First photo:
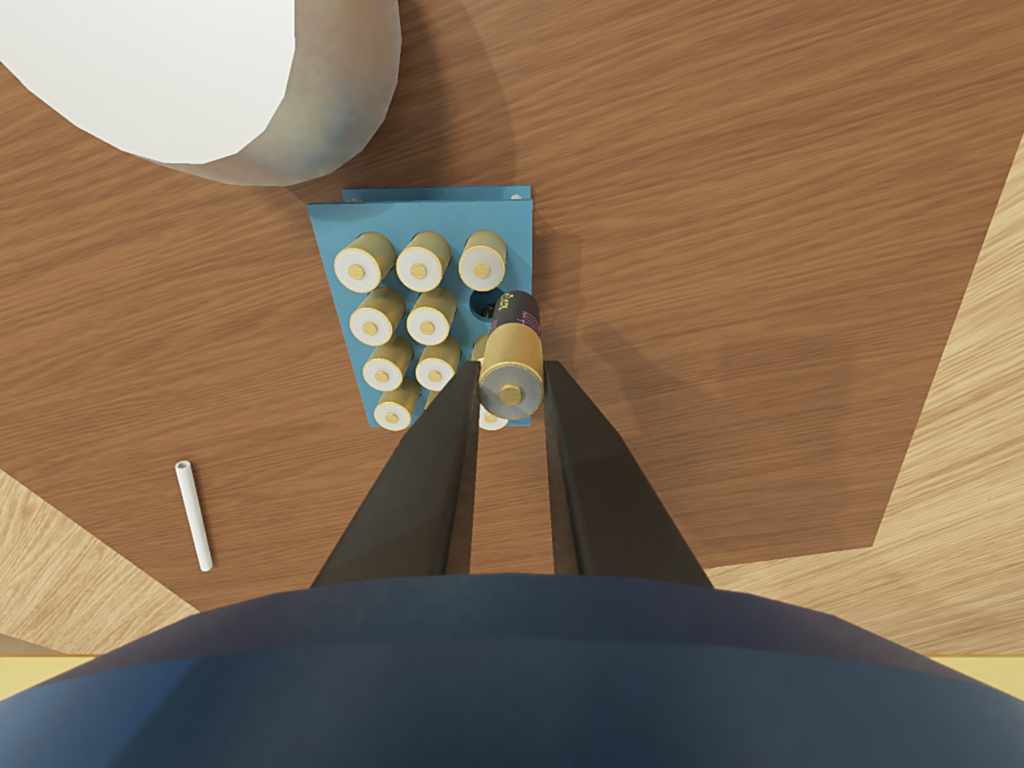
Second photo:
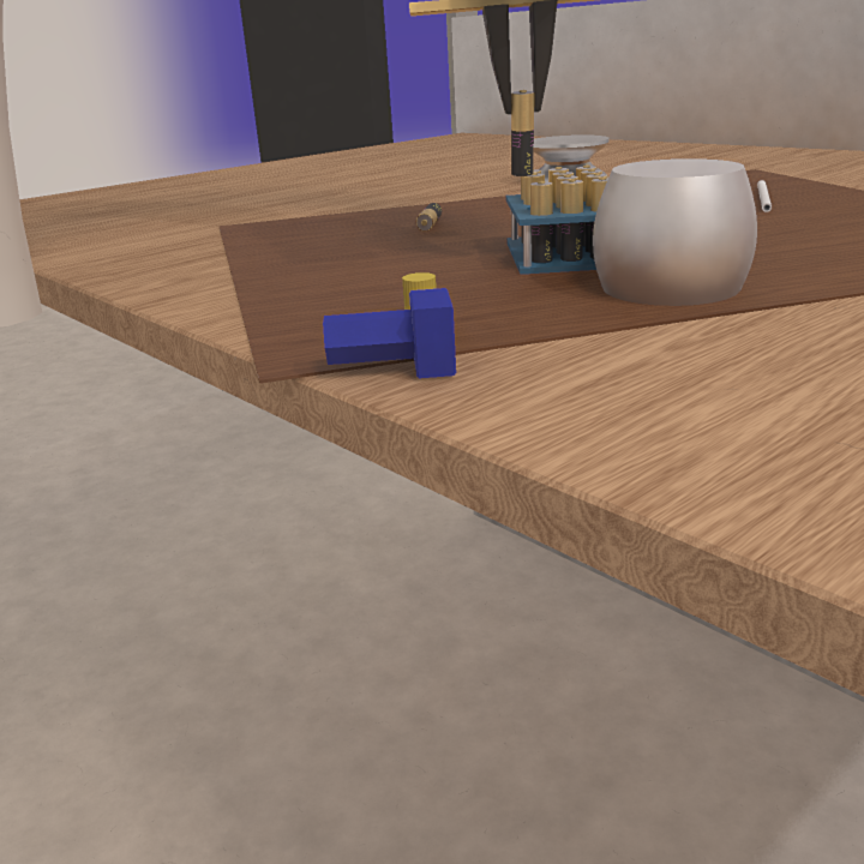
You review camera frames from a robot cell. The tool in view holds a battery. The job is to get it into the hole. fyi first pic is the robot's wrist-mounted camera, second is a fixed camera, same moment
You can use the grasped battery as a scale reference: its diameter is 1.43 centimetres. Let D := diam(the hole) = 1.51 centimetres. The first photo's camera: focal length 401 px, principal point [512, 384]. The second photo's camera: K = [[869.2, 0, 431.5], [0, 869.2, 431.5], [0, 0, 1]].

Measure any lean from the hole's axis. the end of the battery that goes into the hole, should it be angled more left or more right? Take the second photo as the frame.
right
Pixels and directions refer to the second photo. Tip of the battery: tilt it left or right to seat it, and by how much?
Right by 2°
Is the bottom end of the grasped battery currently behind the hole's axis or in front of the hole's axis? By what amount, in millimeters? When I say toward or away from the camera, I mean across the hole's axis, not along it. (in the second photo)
in front, 8.5 mm
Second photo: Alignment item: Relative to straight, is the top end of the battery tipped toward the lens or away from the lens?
The top end is tipped 4° toward the lens.
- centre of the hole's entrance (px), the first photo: [488, 304]
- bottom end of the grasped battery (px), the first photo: [516, 311]
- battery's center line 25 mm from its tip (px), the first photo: [514, 344]
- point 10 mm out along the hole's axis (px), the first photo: [486, 315]
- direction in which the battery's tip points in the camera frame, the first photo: [0.04, -0.50, 0.87]
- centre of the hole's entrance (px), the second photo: [537, 208]
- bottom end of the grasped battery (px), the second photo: [522, 174]
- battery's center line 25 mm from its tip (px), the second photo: [522, 134]
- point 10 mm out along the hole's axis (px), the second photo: [537, 192]
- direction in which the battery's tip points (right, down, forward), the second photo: [0.04, 0.88, 0.48]
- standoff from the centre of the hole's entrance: 23.6 mm
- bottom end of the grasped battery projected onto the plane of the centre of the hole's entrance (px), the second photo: [522, 211]
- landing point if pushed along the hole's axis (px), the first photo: [517, 285]
